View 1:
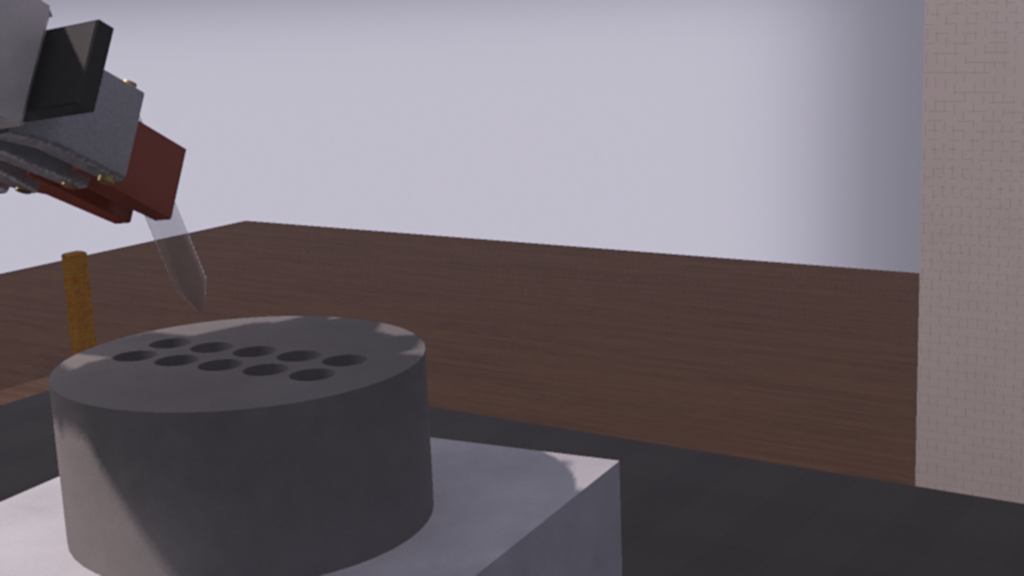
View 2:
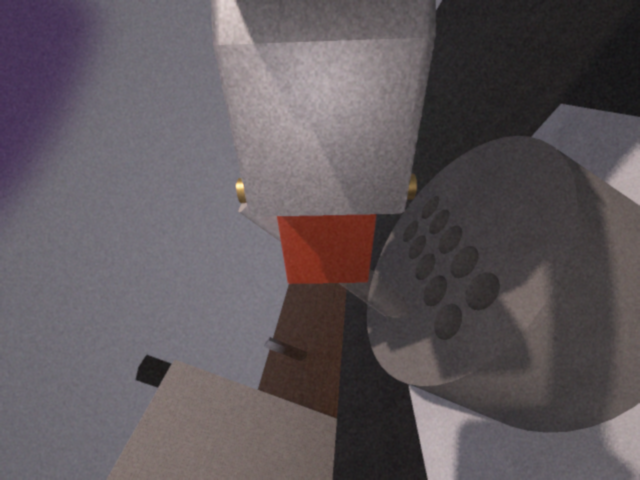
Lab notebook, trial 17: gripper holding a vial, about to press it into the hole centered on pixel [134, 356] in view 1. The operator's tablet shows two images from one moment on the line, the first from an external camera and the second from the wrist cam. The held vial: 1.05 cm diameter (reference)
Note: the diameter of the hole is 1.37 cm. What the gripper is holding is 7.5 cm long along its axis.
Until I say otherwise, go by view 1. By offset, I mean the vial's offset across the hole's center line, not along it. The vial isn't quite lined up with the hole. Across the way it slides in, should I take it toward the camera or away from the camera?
toward

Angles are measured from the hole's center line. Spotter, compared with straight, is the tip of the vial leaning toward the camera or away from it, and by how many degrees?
Away from the camera, 7°

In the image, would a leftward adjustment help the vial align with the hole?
Yes

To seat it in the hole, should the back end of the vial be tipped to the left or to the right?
right
